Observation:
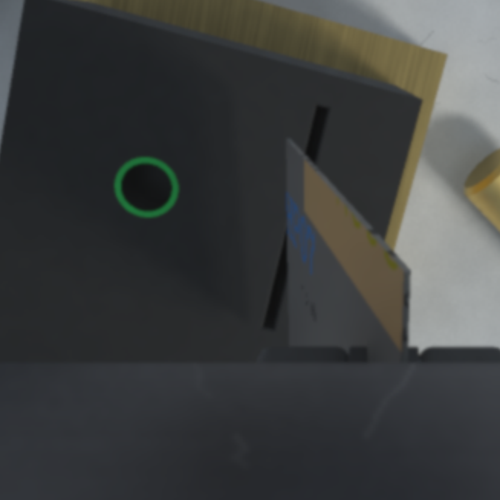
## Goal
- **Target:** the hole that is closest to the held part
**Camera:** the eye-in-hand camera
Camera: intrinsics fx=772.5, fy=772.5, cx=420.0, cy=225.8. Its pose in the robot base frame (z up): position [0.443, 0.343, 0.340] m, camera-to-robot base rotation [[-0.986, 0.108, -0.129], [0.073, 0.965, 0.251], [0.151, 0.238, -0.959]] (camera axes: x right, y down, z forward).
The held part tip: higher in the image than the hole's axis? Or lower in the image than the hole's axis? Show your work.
Leading end at (289, 257), hole at (294, 221)
Gap along the axis ≈ 12.1 mm
Pushed straight in, it lands at (290, 243)
Its miss has a component of 22.1 px toward the bottom of the picture
Scale that way ≈ 4.05 px/mm
Offset = 22.1 / 4.05 = 5.5 mm
Answer: Lower

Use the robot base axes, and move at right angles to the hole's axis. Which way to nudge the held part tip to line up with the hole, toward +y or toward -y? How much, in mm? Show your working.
Move to the right ≈ 1.2 mm, along [-1.00, 0.07, 0.00]
Move toward the bottom of the picture ≈ -5.5 mm, along [0.07, 1.00, 0.00]
y: 1.2 × 0.07 + -5.5 × 1.0 = -5.4 mm
Answer: 5.4 mm -y

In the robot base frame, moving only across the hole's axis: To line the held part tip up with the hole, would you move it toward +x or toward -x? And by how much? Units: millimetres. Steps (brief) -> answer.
Move to the right ≈ 1.2 mm, along [-1.00, 0.07, 0.00]
Move toward the bottom of the picture ≈ -5.5 mm, along [0.07, 1.00, 0.00]
x: 1.2 × -1.0 + -5.5 × 0.07 = -1.6 mm
Answer: 1.6 mm -x

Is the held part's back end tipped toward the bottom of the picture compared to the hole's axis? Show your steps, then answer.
Leading end at (289, 257)
30 mm back along its center line: (315, 307)
If it were straight, that would be at (287, 301)
The difference has a component of 7.8 px toward the bottom of the picture
At about 5.02 px/mm, that's 7.8 / 5.02 = 1.6 mm
Its back end leans asin(1.6 / 30) = 3° that way, so its leading end points toward the top of the picture
Answer: Yes

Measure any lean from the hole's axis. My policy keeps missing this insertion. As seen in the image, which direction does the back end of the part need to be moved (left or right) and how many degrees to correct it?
Left, 10 degrees

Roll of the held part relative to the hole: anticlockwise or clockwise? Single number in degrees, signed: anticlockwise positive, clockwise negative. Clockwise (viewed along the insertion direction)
14

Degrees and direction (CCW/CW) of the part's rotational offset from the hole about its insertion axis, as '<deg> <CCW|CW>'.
14 CCW

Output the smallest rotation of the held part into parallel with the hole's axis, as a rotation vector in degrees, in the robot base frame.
[4, 9, 0]

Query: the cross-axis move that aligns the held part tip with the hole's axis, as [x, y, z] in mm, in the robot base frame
[-1.6, -5.3, 0.0]
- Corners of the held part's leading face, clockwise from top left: (285, 144), (290, 144), (293, 360), (289, 361)
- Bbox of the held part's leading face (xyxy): [285, 144, 293, 361]
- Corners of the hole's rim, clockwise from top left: (316, 105), (328, 108), (273, 330), (262, 327)
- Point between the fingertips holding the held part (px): (383, 397)
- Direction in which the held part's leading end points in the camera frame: [-0.31, -0.28, 0.91]
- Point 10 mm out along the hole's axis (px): (294, 231)
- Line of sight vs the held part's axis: 21 degrees
